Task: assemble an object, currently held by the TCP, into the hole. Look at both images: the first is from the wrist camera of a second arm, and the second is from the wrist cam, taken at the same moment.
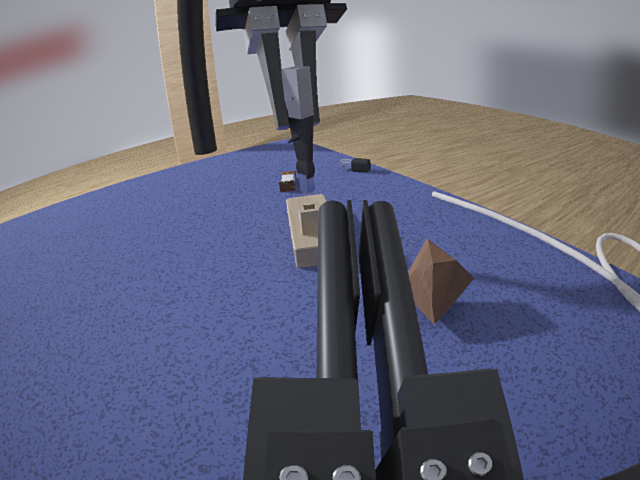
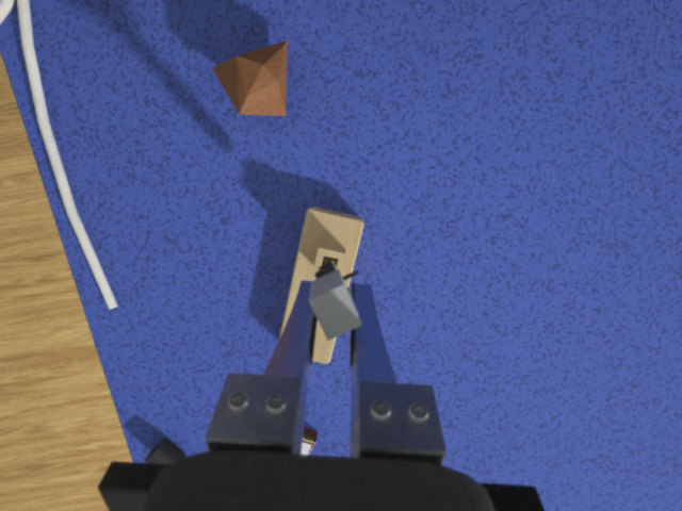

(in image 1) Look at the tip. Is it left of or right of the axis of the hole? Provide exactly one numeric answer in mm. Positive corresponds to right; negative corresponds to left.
0
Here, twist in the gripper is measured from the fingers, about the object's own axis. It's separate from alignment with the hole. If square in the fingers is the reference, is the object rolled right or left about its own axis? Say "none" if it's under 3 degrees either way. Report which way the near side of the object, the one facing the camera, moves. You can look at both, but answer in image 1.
Right
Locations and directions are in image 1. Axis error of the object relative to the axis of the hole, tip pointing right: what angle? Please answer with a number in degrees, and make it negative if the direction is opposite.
0
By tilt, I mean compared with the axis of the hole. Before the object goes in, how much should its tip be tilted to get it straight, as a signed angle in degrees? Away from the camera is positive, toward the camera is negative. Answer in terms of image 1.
-6°
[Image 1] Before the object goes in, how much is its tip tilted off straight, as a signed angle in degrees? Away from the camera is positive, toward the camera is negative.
+6°
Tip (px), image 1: [308, 193]
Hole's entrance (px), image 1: [309, 206]
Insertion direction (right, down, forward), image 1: [0.07, 0.88, 0.46]
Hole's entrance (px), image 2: [329, 264]
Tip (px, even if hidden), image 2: [329, 269]
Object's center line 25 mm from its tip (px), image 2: [330, 277]
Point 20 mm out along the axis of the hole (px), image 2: [328, 273]
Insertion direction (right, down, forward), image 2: [-0.01, -0.21, 0.98]
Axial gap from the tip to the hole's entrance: 10 mm
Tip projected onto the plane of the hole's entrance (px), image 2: [329, 264]
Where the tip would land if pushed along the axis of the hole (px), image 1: [309, 206]
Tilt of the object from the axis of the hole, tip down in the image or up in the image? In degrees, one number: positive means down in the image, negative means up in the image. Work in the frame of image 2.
5
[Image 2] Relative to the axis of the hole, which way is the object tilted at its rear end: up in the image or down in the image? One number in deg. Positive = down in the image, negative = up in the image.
-5
